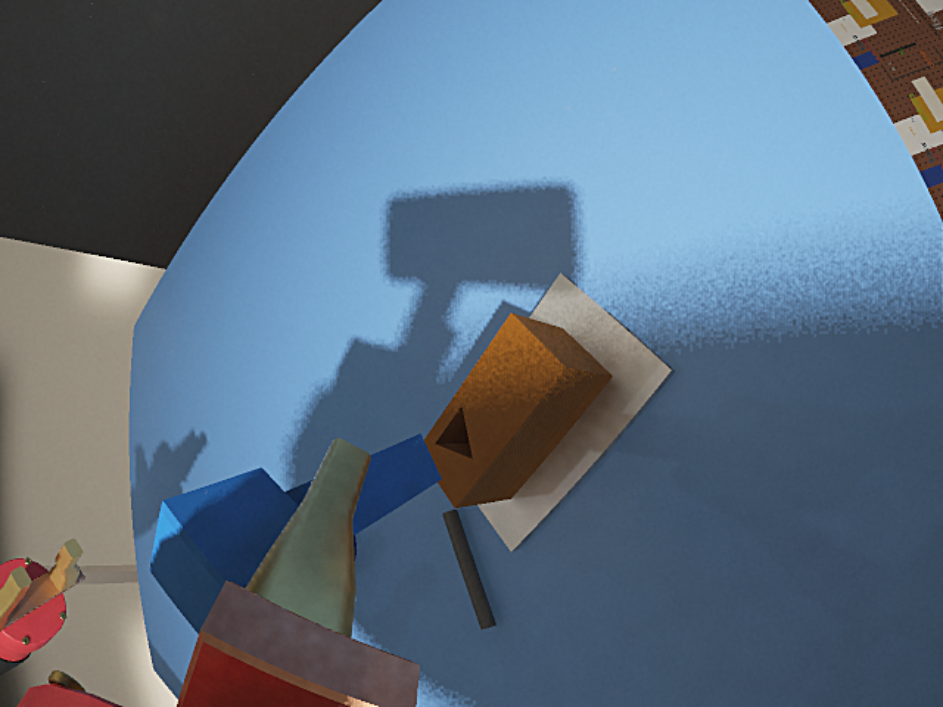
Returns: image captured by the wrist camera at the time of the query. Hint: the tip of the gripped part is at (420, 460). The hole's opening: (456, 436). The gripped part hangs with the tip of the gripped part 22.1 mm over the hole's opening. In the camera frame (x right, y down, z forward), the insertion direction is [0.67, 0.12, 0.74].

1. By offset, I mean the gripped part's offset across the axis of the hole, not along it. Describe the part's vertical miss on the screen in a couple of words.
Too far down

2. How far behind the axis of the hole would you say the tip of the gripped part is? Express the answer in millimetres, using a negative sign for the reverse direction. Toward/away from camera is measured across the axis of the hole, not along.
-5

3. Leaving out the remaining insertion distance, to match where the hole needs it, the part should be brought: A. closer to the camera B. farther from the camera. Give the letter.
B

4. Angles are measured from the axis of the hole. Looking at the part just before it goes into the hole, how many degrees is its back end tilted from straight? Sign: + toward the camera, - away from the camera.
+17°

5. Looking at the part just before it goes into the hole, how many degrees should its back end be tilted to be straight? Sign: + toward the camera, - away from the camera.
-17°

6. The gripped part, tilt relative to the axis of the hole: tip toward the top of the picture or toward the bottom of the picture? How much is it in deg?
Up, 13°

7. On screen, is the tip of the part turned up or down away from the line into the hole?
up

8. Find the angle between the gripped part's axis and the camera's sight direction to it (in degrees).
34°

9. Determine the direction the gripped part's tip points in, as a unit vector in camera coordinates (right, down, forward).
[0.40, -0.08, 0.91]

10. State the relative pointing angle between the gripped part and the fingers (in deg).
27°

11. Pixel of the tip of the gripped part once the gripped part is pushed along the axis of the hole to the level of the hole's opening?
(468, 458)

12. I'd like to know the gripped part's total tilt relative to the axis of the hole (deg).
22°
